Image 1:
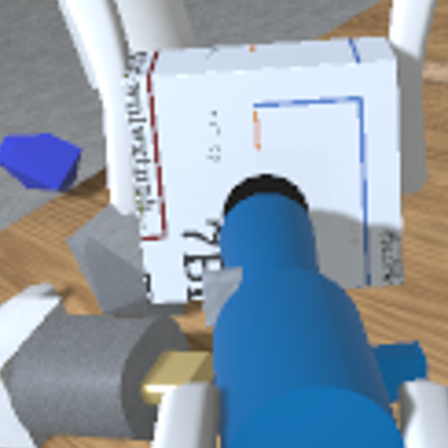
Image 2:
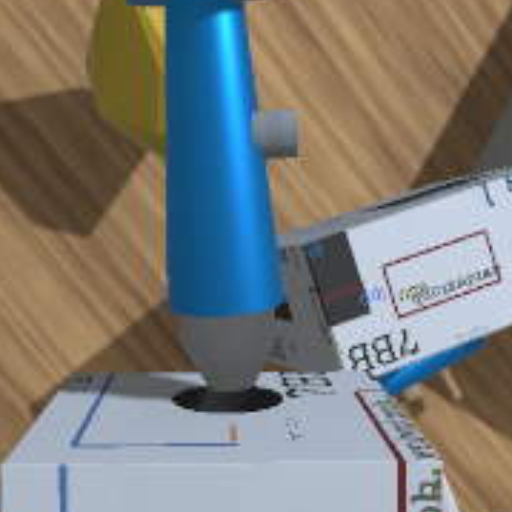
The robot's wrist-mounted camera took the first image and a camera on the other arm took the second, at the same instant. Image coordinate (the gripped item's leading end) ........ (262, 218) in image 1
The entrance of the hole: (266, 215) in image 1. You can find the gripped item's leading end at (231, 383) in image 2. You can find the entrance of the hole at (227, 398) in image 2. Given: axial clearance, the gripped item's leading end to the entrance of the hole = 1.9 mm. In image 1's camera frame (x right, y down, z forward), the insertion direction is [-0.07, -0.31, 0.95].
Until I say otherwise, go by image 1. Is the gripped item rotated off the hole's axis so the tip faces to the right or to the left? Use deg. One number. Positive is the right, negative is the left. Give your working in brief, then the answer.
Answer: Tip at (262, 218)
50 mm back along its center line: (291, 353)
If it were straight, that would be at (266, 392)
The difference has a component of 25.5 px to the right
At about 8.72 px/mm, that's 25.5 / 8.72 = 2.9 mm
Its tail end leans asin(2.9 / 50) = 3° that way, so its tip points to the left
So: -3
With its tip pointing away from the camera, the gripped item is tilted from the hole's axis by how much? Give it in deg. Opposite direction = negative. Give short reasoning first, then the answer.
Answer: Tip at (262, 218)
50 mm back along its center line: (291, 353)
If it were straight, that would be at (266, 392)
The difference has a component of 36.3 px nearer to the camera
At about 7.69 px/mm, that's 36.3 / 7.69 = 4.7 mm
Its tail end leans asin(4.7 / 50) = 5° that way, so its tip points further from the camera
So: 5
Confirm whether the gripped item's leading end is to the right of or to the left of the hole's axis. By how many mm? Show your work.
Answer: Tip at (262, 218), hole at (266, 215)
Gap along the axis ≈ 1.9 mm
Pushed straight in, it lands at (262, 214)
Its miss has a component of 3.4 px to the left
Scale that way ≈ 6.2 px/mm
Offset = 3.4 / 6.2 = 0.5 mm
So: 0.5 mm left
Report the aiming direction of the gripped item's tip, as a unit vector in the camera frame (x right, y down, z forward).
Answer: [-0.13, -0.22, 0.97]
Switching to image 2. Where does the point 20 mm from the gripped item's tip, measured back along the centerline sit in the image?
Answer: (220, 224)
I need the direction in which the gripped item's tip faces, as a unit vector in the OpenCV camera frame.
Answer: [0.07, 0.99, 0.15]
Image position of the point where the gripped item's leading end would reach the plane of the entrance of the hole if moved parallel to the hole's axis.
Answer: (232, 398)
